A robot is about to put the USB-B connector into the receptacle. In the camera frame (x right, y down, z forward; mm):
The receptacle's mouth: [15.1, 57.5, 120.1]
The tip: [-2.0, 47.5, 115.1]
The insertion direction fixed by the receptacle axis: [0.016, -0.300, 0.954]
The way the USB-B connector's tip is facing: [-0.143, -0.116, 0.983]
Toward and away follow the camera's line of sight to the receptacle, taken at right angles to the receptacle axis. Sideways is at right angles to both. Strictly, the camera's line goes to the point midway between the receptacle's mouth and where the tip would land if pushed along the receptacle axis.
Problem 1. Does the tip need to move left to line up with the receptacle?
no

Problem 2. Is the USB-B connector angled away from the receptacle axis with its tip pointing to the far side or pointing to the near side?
far side

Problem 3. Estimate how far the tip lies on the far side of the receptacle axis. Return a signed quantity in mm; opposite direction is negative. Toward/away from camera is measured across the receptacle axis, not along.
-12

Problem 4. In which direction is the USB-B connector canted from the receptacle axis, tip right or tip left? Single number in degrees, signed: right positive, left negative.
-10
